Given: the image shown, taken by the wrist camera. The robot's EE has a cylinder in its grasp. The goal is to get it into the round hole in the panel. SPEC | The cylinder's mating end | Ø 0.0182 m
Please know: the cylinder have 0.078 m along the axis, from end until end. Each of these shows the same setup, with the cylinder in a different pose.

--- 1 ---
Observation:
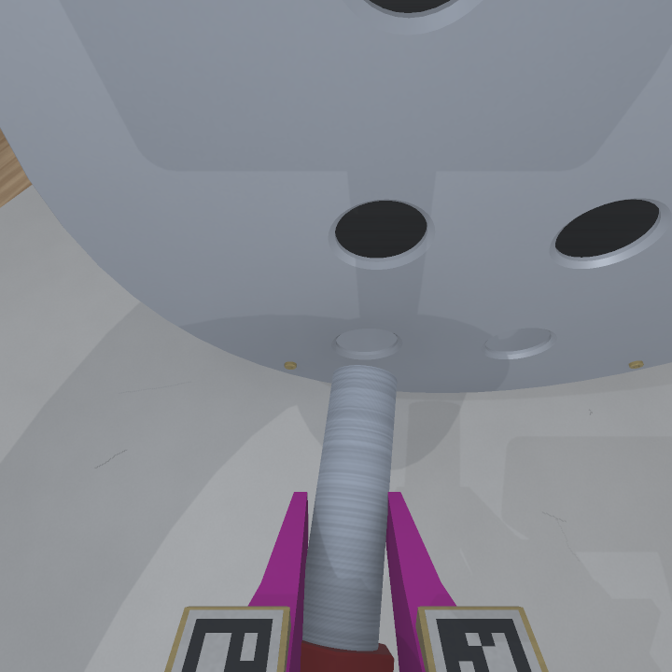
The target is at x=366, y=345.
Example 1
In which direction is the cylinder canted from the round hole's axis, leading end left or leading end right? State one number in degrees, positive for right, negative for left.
7
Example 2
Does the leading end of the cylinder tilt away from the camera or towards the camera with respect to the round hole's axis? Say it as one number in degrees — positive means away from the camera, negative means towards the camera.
1

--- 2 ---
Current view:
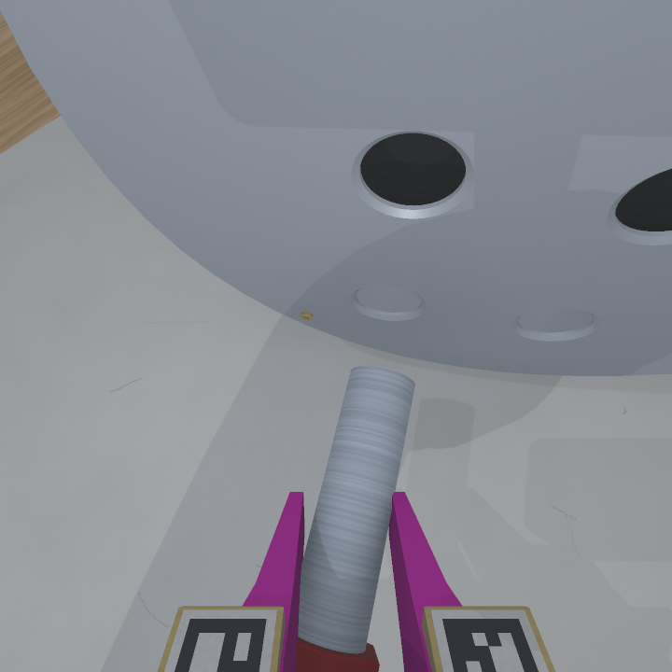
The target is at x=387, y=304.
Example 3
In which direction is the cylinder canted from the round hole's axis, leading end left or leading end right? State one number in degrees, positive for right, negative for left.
5
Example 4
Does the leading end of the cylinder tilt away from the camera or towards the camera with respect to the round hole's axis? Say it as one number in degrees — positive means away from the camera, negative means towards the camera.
2

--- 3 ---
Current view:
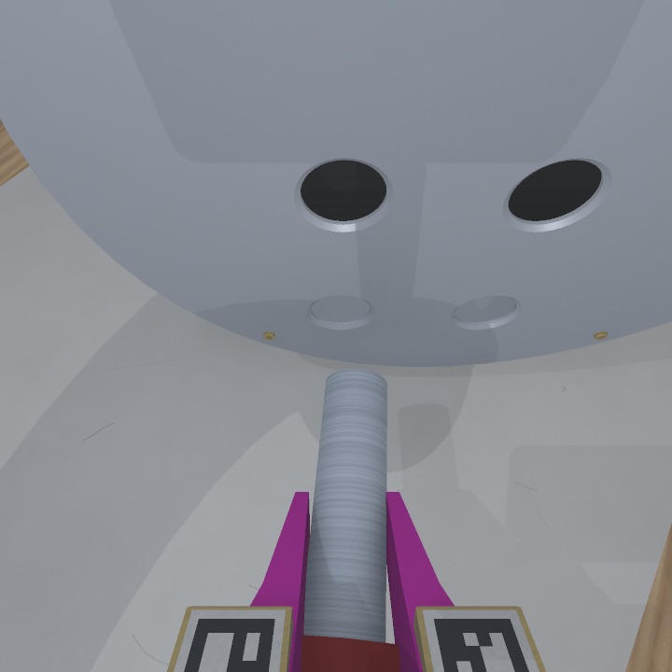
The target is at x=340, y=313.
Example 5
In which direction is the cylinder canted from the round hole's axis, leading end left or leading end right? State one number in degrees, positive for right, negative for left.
4
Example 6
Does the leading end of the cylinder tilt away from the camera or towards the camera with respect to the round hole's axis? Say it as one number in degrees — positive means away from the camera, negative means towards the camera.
10

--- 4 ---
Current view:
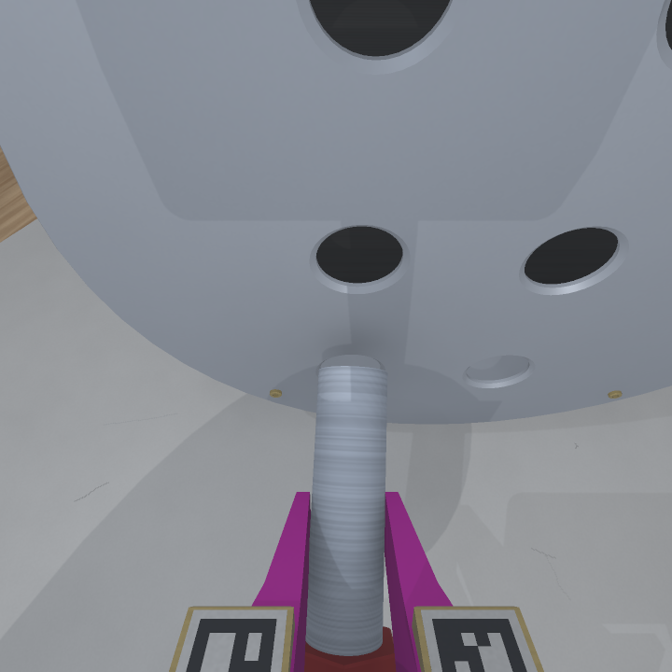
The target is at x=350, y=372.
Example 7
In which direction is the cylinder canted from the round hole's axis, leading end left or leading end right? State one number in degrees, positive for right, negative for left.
4
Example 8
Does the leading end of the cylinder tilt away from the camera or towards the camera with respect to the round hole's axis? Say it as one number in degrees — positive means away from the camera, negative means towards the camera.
-20
